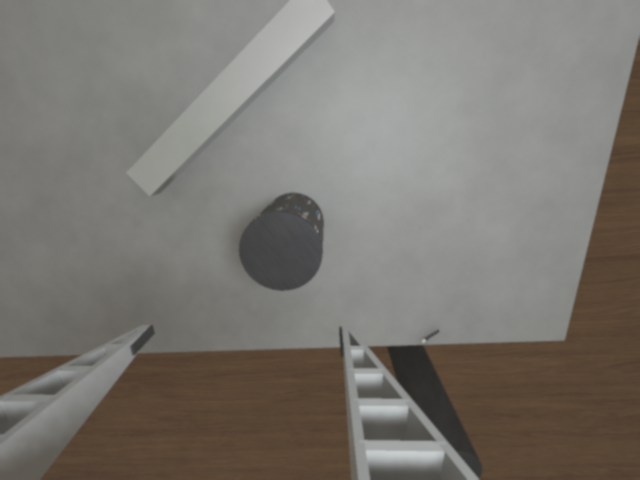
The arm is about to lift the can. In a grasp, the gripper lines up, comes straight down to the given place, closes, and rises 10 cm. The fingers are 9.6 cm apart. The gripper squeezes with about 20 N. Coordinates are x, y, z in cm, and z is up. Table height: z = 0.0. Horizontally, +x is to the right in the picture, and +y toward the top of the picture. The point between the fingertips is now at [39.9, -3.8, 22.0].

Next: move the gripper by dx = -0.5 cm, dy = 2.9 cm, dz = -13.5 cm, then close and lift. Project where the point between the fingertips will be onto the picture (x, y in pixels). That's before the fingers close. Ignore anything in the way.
[277, 215]

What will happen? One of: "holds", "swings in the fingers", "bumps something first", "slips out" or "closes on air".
slips out
